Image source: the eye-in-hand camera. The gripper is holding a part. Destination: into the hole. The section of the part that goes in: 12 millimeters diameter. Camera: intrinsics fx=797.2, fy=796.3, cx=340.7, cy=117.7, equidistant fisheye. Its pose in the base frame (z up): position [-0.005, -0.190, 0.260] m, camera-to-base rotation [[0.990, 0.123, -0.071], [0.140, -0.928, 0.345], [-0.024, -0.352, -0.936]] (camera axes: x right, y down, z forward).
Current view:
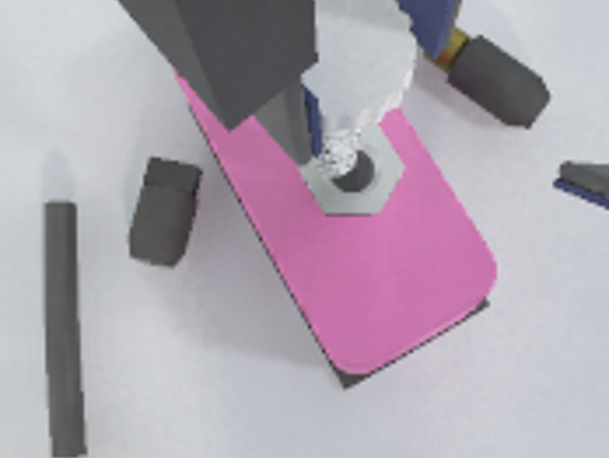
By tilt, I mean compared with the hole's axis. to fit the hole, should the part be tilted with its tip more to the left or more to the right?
right

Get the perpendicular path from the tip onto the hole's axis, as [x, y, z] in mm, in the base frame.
[4.5, -0.6, 0.0]

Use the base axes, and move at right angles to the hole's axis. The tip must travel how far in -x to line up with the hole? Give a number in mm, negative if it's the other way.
-4.5
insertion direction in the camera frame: [0.02, 0.35, 0.94]

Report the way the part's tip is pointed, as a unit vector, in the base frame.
[-0.04, 0.01, -1.00]

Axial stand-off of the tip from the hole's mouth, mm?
Hard to tell from this far: probably 0 to 10 mm. A closer look would settle it.

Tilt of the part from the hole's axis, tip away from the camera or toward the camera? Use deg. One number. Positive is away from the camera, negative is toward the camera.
1
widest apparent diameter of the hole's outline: 47 px
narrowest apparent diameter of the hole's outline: 45 px
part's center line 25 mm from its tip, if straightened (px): (331, 123)
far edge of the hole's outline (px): (350, 146)
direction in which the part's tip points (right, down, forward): [-0.02, 0.34, 0.94]
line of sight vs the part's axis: 17°
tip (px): (334, 155)
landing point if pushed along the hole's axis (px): (335, 164)
